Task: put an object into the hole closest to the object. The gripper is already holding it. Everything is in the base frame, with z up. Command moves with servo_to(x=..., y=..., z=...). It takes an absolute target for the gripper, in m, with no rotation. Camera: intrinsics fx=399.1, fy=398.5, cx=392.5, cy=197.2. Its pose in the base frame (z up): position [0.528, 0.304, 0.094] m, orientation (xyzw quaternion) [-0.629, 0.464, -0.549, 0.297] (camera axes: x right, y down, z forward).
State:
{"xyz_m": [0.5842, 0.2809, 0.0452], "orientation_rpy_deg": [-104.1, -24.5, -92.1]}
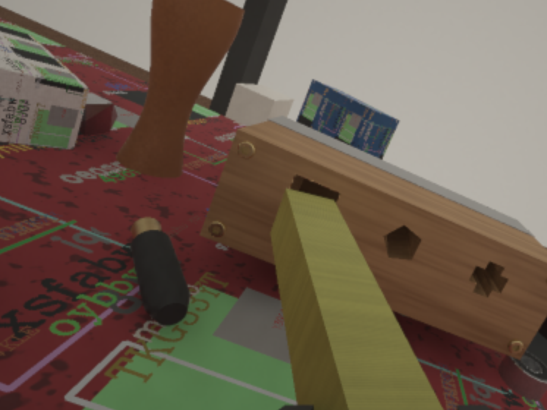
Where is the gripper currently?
[0.5842, 0.2809, 0.0452]
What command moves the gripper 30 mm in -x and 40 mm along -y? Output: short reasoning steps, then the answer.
Now at [0.5842, 0.2809, 0.0452]
Move by [-0.0300, -0.0400, 0.0000]
x: 0.5842 - 0.0300 = 0.5542
y: 0.2809 - 0.0400 = 0.2409
z: 0.0452 + 0.0000 = 0.0452
So: servo_to(x=0.5542, y=0.2409, z=0.0452)
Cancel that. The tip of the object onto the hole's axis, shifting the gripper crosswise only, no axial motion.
servo_to(x=0.5842, y=0.2809, z=0.0451)
